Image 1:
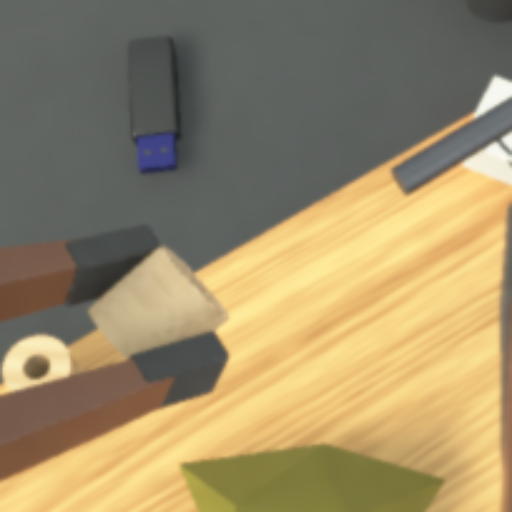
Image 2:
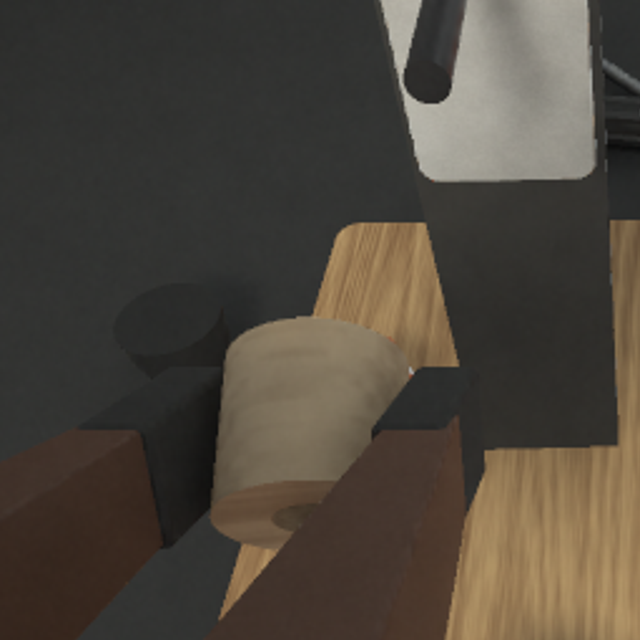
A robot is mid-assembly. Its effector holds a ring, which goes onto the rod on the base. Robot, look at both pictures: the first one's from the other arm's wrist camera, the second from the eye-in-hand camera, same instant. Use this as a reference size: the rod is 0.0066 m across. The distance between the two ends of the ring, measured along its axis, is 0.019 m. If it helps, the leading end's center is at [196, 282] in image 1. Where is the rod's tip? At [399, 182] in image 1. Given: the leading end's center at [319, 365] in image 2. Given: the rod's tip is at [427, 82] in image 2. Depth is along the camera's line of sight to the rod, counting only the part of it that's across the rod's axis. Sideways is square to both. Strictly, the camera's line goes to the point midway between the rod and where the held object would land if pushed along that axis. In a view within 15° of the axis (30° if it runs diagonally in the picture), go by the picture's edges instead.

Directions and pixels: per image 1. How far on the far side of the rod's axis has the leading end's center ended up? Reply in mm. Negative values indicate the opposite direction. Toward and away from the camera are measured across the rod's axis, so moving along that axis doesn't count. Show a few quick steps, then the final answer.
Image 1: leading end at [196, 282], rod at [399, 182]
Image 2: leading end at [319, 365], rod at [427, 82]
Let g be the gap along the axis, d the offset away from image 1's camera, and s the offset downward in image 1
s ≈ -3.9 mm
In image 1 it looks 45.5 mm out along the axis: 0.98 g + 0.21 d = 45.5
In image 2 it looks 33.7 mm out along the axis: 0.54 g + 0.84 d + 0.08 s = 33.7
Solving: g = 43.8 mm, d = 12.3 mm
Final answer: 12.3

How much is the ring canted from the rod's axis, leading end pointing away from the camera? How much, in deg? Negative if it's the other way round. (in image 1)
-9

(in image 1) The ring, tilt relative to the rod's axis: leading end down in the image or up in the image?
up
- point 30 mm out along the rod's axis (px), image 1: [271, 259]
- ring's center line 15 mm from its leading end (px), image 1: [139, 331]
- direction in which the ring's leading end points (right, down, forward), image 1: [0.74, -0.66, 0.08]
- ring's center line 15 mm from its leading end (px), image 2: [314, 483]
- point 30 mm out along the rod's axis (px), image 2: [397, 222]
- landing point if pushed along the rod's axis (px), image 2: [377, 142]
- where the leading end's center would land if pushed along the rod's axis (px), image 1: [378, 172]

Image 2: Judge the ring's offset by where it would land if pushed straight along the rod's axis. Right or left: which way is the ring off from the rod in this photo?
It's off to the left.
